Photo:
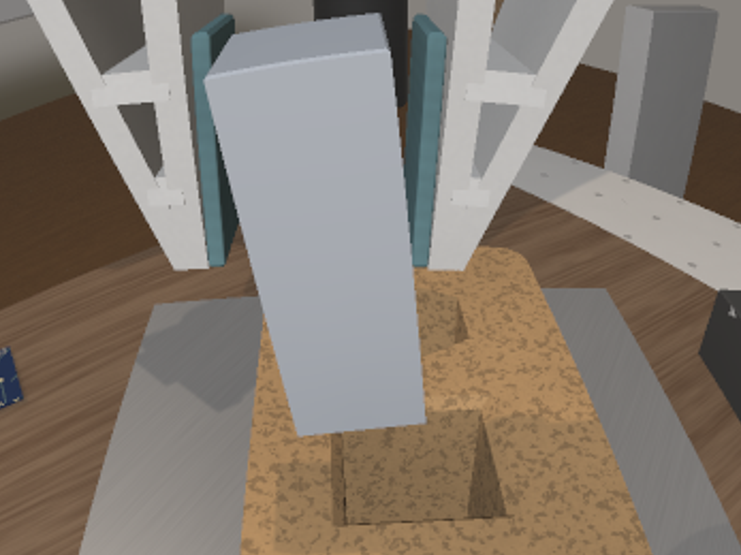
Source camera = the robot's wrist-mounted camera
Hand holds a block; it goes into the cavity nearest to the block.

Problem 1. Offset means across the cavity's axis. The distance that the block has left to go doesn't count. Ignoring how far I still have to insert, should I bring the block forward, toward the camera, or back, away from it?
I should bring it forward.
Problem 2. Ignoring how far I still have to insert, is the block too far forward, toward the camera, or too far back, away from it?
It's too far back.
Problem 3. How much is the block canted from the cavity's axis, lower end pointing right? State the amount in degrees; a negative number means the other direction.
+6
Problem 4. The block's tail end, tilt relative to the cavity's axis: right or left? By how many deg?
left, 6°
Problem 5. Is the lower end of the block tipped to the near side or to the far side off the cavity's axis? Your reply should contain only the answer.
far side
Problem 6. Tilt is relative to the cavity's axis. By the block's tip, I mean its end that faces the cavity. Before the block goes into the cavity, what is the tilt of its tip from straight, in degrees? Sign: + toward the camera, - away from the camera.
-4°
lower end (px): (360, 387)
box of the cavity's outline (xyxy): [340, 401, 508, 516]
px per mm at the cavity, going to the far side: 4.3
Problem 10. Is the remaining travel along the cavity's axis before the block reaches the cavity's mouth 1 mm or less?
no
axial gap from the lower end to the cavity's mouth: 10.7 mm
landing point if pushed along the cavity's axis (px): (361, 437)
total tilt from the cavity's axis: 7°
